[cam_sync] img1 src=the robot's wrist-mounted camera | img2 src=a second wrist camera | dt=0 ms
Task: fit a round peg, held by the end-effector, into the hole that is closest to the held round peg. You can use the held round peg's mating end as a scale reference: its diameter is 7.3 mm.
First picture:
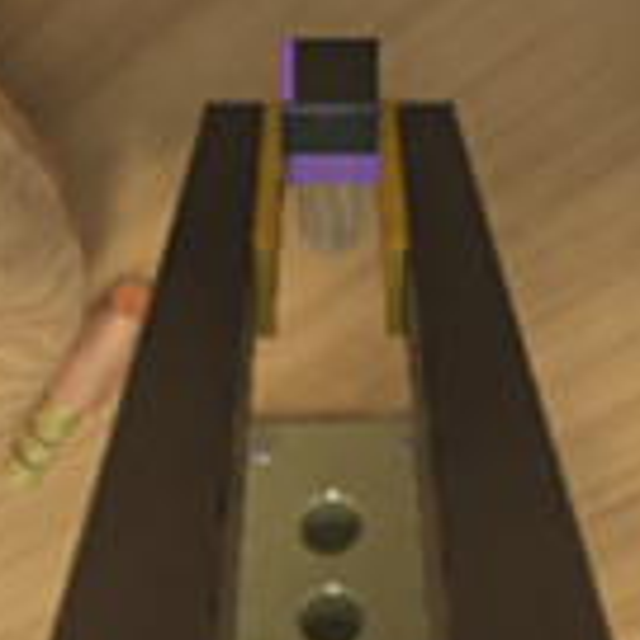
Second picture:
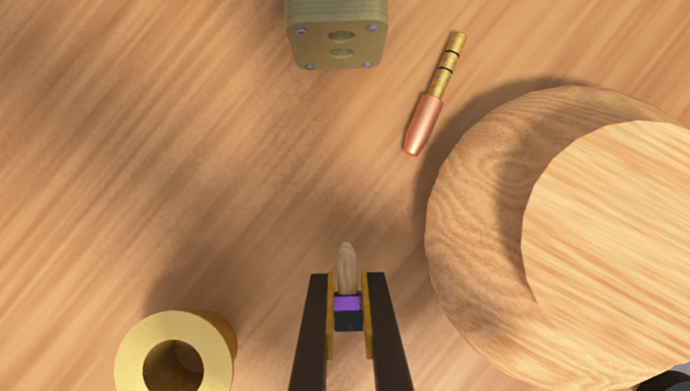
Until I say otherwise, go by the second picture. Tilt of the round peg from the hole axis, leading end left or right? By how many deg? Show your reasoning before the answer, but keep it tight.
Leading end at [346, 242]
30 mm back along its center line: [348, 323]
If it were straight, that would be at [348, 323]
The difference has a component of 0.2 px right
At about 2.7 px/mm, that's 0.2 / 2.7 = 0.1 mm
Its tail end leans asin(0.1 / 30) = 0° that way
Answer: 0 deg
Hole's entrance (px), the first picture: [331, 524]
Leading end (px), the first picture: [331, 250]
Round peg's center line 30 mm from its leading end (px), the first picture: [329, 83]
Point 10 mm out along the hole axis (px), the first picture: [330, 492]
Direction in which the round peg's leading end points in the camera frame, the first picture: [-0.04, 0.63, 0.77]
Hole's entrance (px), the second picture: [341, 53]
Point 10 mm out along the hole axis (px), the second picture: [342, 79]
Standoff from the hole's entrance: 71.6 mm
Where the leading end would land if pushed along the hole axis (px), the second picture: [340, 52]
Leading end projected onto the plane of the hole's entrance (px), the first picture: [332, 528]
